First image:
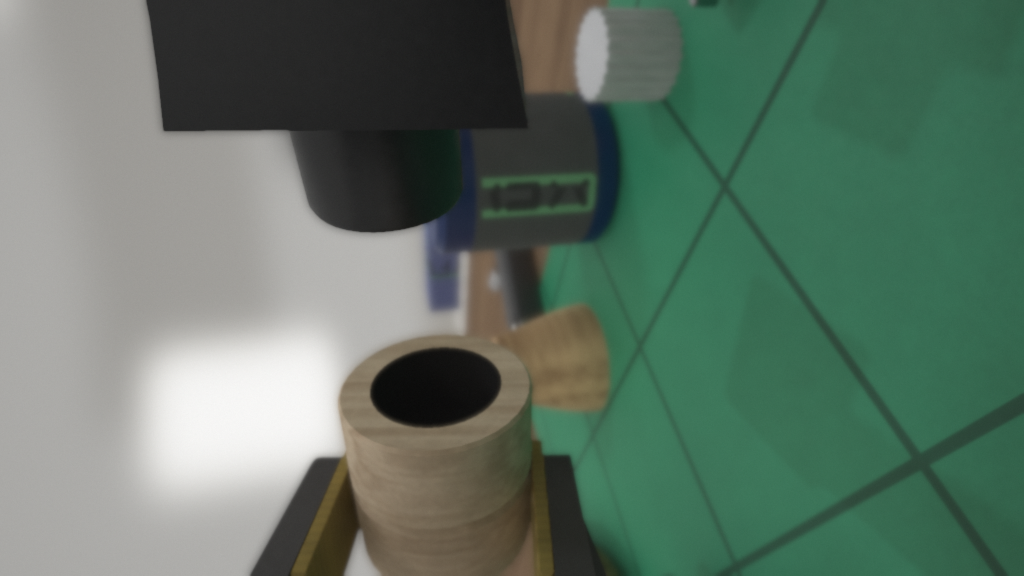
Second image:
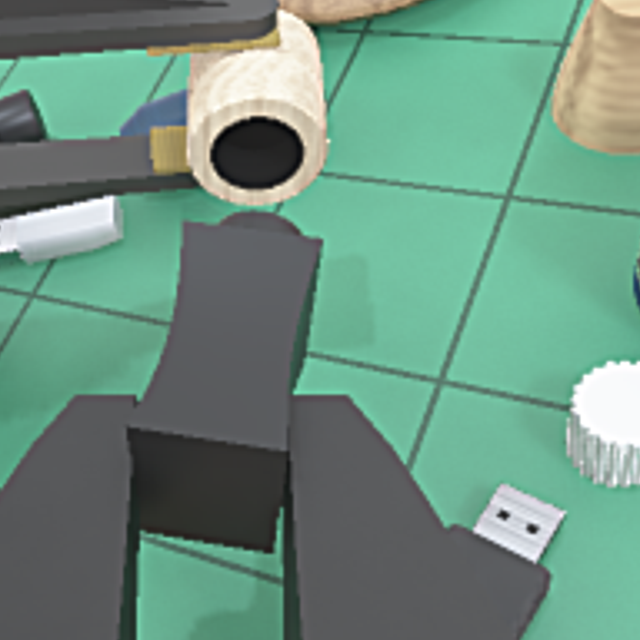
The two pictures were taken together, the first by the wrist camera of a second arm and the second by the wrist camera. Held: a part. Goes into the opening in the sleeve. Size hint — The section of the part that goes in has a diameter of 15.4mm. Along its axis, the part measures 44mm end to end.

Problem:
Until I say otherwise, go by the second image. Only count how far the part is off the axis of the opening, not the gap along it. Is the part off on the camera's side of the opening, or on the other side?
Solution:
the camera's side
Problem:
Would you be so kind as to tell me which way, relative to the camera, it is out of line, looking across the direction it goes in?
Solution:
Toward the camera
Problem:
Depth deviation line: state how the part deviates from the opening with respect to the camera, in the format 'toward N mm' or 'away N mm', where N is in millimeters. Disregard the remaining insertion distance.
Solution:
toward 3 mm
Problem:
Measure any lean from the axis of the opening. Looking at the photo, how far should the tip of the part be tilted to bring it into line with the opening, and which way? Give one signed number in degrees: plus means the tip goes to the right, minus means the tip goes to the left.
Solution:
-10°
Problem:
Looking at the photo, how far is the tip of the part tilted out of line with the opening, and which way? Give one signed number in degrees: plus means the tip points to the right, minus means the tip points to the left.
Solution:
10°
